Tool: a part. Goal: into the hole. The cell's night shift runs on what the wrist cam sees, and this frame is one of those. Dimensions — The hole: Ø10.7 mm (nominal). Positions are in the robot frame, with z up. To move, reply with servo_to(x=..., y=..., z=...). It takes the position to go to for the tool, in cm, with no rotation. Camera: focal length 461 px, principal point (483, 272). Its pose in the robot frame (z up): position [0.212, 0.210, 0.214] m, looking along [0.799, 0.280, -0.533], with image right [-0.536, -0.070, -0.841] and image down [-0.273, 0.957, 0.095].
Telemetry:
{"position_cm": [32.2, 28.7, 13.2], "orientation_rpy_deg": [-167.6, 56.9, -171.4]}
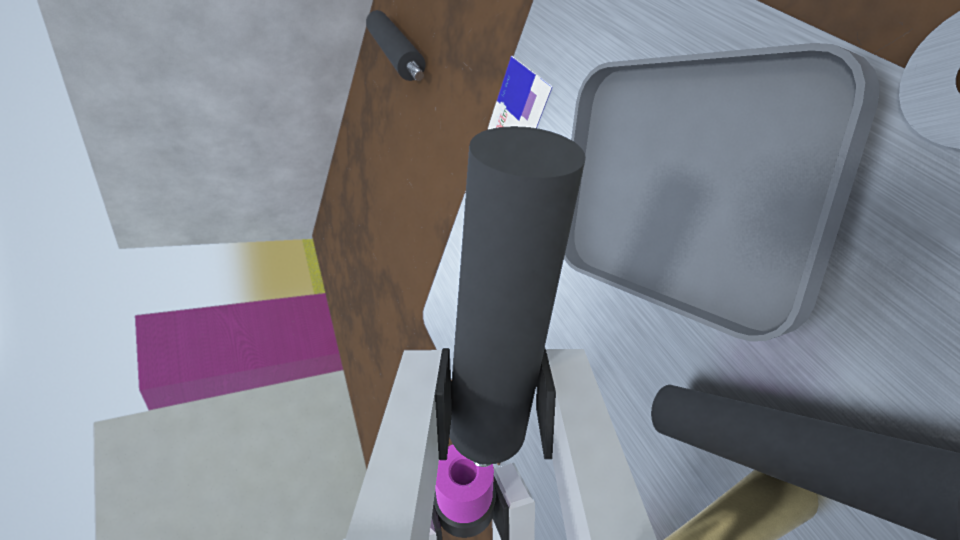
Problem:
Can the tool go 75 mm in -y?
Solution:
servo_to(x=32.2, y=21.2, z=13.2)
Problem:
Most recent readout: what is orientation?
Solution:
[-167.6, 56.9, -171.4]
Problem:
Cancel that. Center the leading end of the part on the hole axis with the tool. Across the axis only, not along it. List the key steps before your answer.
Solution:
Now at [32.2, 28.7, 13.2]
Move by [0.2, 0.1, 0.8]
x: 32.2 + 0.2 = 32.4
y: 28.7 + 0.1 = 28.8
z: 13.2 + 0.8 = 14.0
=> servo_to(x=32.4, y=28.8, z=14.0)
